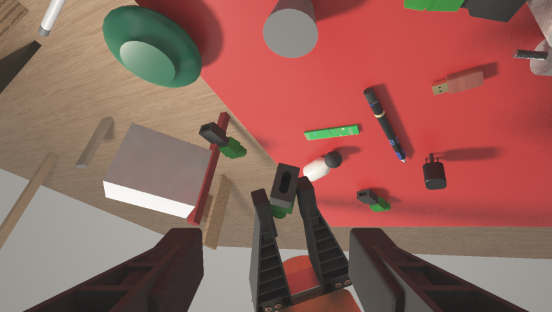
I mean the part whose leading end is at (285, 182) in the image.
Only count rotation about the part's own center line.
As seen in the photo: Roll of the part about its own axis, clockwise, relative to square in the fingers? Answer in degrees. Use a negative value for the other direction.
31.3
